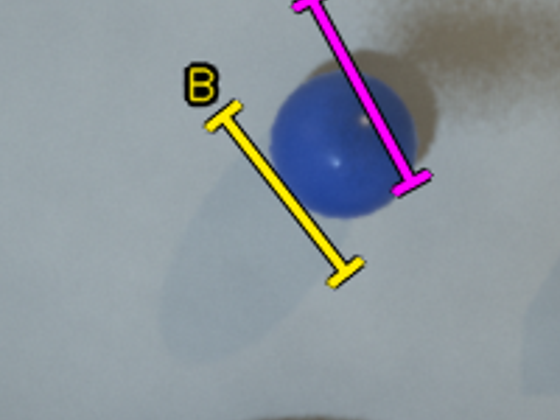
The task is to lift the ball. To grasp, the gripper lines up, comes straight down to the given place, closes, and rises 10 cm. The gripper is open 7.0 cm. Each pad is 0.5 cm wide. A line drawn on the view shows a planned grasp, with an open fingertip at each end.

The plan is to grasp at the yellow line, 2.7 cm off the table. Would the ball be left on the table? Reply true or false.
true
